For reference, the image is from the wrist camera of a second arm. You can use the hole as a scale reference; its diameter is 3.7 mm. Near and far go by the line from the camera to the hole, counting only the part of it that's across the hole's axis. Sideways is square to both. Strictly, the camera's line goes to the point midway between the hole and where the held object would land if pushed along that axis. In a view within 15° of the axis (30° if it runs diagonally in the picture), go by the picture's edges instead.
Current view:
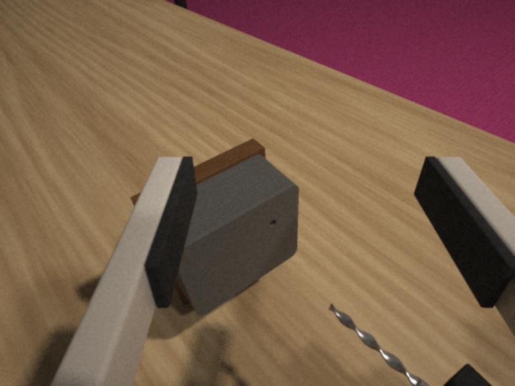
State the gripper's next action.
Tilt the gripped cutter's tail end 6° left, pivoting on its leading end. Move the gripped cutter 0.0055 m right and 0.0029 m away from the camera. Then guide it straight in.
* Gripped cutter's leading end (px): (330, 306)
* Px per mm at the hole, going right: 2.5

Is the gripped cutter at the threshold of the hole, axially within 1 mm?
No
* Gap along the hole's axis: 0.0396 m
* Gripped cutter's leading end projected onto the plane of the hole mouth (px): (259, 230)
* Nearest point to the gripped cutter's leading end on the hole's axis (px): (344, 296)
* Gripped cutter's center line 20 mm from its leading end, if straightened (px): (378, 358)
